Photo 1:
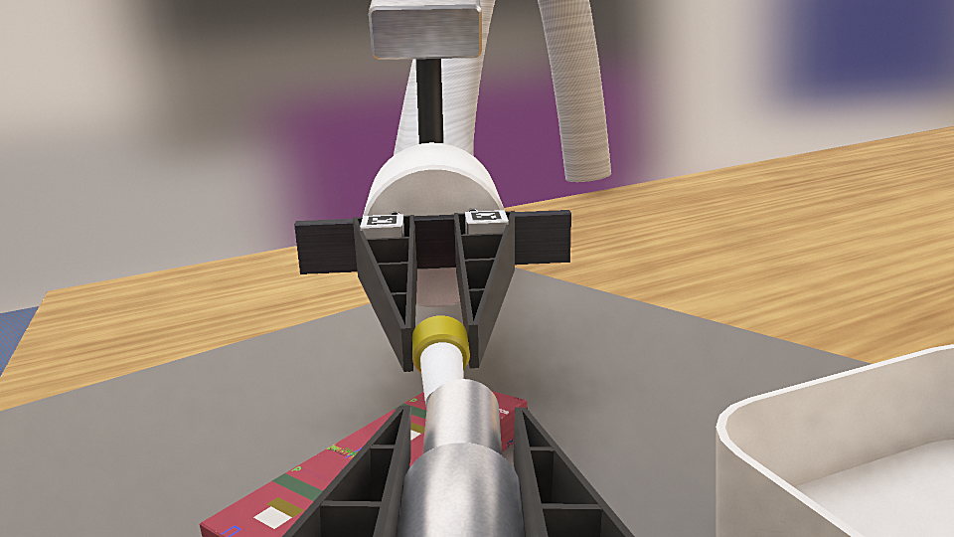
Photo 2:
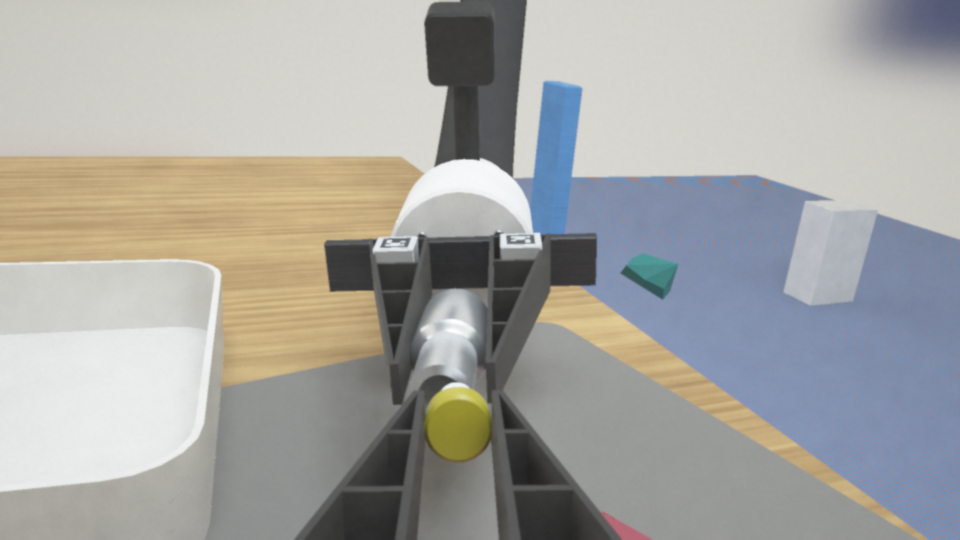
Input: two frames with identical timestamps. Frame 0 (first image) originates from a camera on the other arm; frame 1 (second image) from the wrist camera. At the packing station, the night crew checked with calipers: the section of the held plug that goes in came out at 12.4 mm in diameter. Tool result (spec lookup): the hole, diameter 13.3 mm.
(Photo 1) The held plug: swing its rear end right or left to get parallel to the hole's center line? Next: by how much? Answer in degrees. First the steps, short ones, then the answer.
Leading end at (444, 402)
20 mm back along its center line: (441, 356)
If it were straight, that would be at (447, 366)
The difference has a component of 6.2 px left
At about 3.32 px/mm, that's 6.2 / 3.32 = 1.9 mm
Its rear end leans asin(1.9 / 20) = 5° that way, so its leading end points right
Answer: right, 5°

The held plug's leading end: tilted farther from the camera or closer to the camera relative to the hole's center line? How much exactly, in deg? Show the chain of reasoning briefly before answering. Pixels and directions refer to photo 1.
Leading end at (444, 402)
20 mm back along its center line: (441, 356)
If it were straight, that would be at (447, 366)
The difference has a component of 10.2 px closer to the camera
At about 2.91 px/mm, that's 10.2 / 2.91 = 3.5 mm
Its rear end leans asin(3.5 / 20) = 10° that way, so its leading end points farther from the camera
Answer: farther, 10°
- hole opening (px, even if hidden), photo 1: (462, 410)
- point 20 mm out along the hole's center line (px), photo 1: (463, 372)
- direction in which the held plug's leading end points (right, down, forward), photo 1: [0.09, 0.53, -0.84]
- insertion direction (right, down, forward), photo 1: [0.00, 0.37, -0.93]
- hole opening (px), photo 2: (440, 395)
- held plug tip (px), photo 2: (456, 401)
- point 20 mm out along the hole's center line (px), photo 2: (433, 426)
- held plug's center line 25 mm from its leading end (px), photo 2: (458, 424)
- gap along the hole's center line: 3.8 mm
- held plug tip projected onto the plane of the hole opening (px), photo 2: (457, 395)
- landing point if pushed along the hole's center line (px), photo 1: (444, 410)
